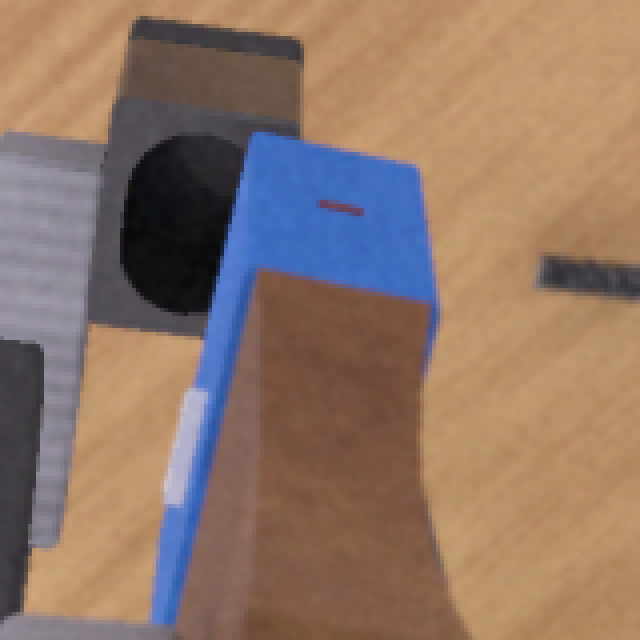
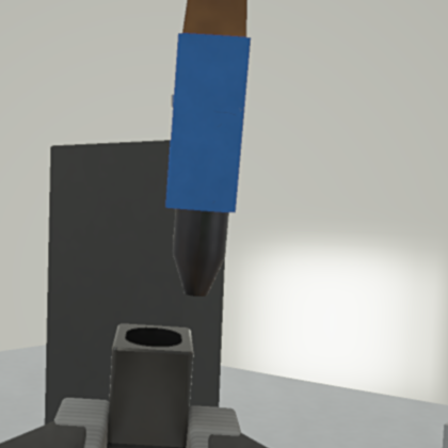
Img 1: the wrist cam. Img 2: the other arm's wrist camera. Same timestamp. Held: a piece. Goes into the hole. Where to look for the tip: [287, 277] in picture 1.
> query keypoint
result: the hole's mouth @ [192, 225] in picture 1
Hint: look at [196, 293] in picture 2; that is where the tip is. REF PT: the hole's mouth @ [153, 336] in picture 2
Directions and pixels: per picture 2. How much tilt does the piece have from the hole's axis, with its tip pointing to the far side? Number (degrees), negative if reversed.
0
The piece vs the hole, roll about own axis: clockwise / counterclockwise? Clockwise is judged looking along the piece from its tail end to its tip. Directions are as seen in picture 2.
clockwise
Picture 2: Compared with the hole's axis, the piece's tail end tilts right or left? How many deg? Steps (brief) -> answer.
Tip at [196, 293]
30 mm back along its center line: [210, 115]
If it were straight, that would be at [209, 115]
The difference has a component of 0.8 px right
At about 6.05 px/mm, that's 0.8 / 6.05 = 0.1 mm
Its tail end leans asin(0.1 / 30) = 0° that way
So: 0°
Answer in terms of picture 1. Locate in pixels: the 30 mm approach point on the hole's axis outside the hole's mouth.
[173, 381]
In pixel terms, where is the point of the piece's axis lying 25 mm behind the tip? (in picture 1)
[287, 416]
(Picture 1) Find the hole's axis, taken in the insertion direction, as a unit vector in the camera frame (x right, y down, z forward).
[-0.04, -0.28, 0.96]
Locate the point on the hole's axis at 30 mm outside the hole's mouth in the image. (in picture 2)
[165, 163]
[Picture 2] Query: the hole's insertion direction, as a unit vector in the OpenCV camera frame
[-0.07, 0.98, 0.18]
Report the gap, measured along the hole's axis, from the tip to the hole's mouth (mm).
8.2 mm
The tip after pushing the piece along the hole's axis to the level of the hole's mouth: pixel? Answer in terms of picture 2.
[192, 339]
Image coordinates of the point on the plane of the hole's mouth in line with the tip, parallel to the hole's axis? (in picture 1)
[288, 238]
